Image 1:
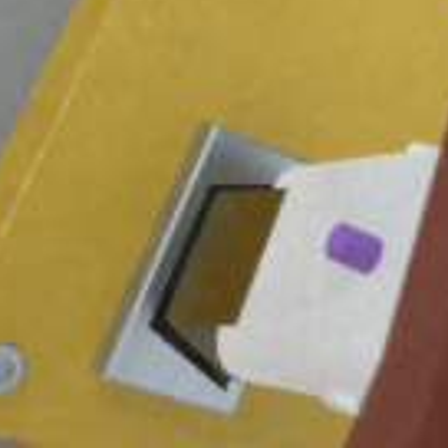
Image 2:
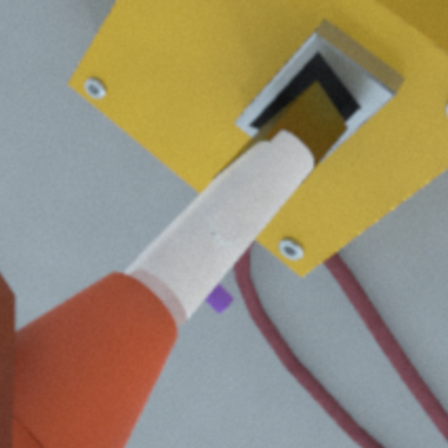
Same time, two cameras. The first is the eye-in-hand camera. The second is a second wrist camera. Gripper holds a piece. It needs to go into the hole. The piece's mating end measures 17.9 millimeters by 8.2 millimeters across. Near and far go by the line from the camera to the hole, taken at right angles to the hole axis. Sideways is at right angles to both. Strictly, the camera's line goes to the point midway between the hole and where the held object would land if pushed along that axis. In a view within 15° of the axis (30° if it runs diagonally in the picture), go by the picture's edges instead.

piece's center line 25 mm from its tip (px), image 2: (214, 226)
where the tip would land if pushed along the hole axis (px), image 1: (216, 264)
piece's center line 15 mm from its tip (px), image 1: (302, 270)
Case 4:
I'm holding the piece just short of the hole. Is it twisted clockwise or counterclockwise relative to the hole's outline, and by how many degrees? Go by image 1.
Clockwise, 3 degrees.
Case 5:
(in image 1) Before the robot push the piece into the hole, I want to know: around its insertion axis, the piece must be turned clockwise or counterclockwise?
Counterclockwise
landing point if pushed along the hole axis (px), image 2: (312, 115)
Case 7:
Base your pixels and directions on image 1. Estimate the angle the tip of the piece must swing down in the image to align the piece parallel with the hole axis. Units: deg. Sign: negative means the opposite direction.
-11
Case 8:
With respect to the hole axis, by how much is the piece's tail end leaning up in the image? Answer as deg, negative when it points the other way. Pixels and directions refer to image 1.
11
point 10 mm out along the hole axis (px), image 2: (284, 147)
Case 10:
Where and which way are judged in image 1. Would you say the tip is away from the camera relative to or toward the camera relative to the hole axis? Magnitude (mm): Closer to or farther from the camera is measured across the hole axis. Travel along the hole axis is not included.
1.0 mm toward
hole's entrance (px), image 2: (308, 111)
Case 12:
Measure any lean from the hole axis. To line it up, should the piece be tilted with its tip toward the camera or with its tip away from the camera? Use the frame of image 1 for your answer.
Tilt it 4° with its tip away from the camera.
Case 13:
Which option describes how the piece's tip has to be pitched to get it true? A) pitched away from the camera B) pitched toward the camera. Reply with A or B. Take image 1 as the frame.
A
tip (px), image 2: (307, 123)
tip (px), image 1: (223, 268)
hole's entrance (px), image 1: (224, 269)
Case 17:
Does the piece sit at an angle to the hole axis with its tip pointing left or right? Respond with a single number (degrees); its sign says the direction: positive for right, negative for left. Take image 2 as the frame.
7
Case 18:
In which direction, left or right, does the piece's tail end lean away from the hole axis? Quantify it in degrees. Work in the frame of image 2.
7 degrees left
